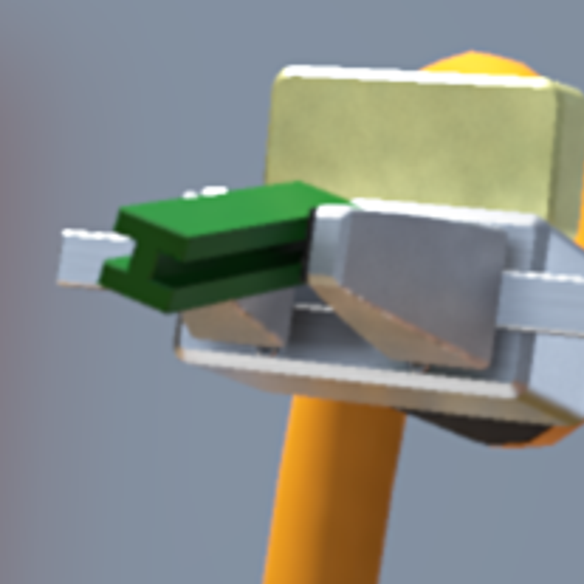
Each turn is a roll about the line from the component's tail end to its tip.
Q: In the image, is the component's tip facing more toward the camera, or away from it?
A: toward

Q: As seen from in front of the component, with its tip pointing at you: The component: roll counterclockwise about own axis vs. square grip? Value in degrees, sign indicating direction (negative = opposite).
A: -15
